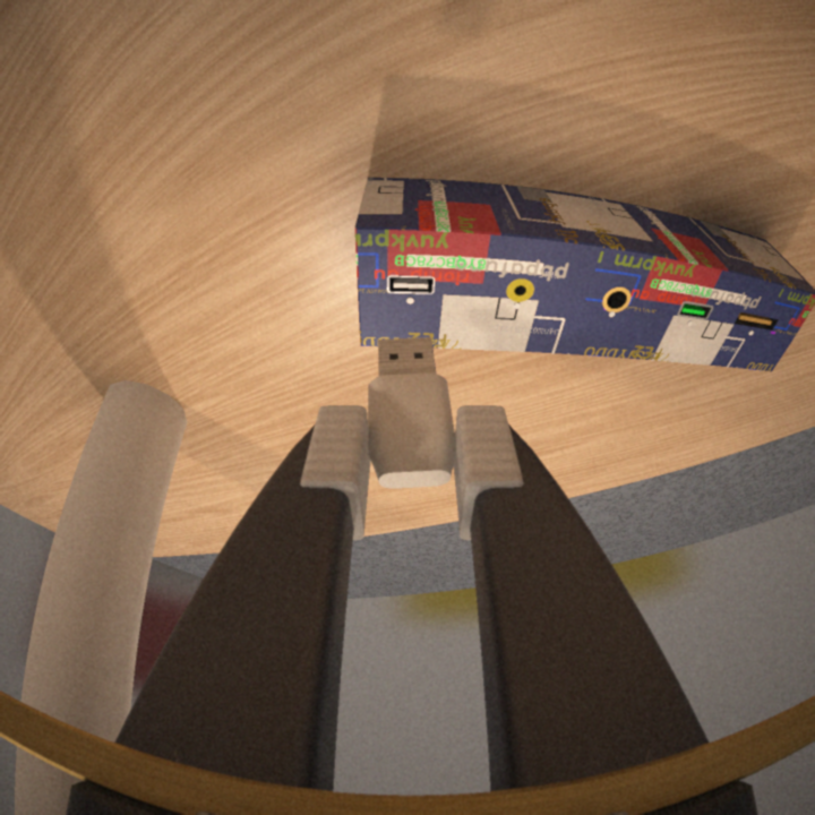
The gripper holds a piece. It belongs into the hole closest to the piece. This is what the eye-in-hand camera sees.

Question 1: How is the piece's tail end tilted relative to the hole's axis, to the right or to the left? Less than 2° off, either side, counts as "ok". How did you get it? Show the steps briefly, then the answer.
Leading end at [404, 344]
30 mm back along its center line: [413, 460]
If it were straight, that would be at [402, 454]
The difference has a component of 10.6 px to the right
At about 5.5 px/mm, that's 10.6 / 5.5 = 1.9 mm
Its tail end leans asin(1.9 / 30) = 4° that way, so its leading end points to the left
Answer: Right
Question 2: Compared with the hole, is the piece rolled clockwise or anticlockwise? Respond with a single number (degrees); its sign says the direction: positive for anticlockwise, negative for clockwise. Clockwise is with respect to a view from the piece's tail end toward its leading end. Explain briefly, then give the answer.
Across its leading end, its midline runs from [378, 346] to [431, 343]
Matched to the hole, that would run from [378, 345] to [431, 344]
So it's rolled about 2° anticlockwise
Answer: 2
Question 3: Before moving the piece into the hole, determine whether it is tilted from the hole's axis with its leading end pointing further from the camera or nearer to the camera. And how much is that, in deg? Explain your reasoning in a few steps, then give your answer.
If it were straight, the piece would be seen about 41° from end-on
It's seen about 45° from end-on
Its tail end leans 45 - 41 = 4° further from the camera, so its leading end points nearer to the camera
Answer: Nearer, 4°
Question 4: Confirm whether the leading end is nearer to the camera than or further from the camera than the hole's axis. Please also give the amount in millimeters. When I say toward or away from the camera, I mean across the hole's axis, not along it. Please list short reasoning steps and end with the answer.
Leading end at [404, 344], hole at [410, 284]
Gap along the axis ≈ 30.7 mm
Pushed straight in, it lands at [406, 273]
Its miss has a component of 10.9 px nearer to the camera
Scale that way ≈ 2.97 px/mm
Offset = 10.9 / 2.97 = 3.7 mm
Answer: Nearer, 3.7 mm
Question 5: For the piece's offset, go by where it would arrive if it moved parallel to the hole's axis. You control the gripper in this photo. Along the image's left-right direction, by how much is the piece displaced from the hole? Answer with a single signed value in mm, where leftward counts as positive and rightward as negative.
+1.4 mm
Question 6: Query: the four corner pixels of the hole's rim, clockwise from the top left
[388, 276], [433, 278], [432, 292], [388, 291]
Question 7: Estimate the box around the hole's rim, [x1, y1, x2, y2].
[388, 276, 433, 292]
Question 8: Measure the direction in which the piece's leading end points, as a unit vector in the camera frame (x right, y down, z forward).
[-0.06, -0.80, 0.60]
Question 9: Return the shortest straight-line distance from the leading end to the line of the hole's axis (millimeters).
3.9 mm
